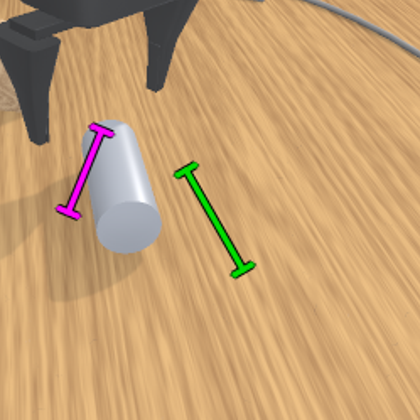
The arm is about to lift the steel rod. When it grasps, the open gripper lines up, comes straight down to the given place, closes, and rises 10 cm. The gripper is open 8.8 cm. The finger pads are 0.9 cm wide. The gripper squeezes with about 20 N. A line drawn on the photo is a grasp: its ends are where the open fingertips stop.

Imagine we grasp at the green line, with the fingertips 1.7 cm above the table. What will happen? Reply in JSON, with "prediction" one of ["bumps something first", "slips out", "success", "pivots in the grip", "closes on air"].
{"prediction": "closes on air"}
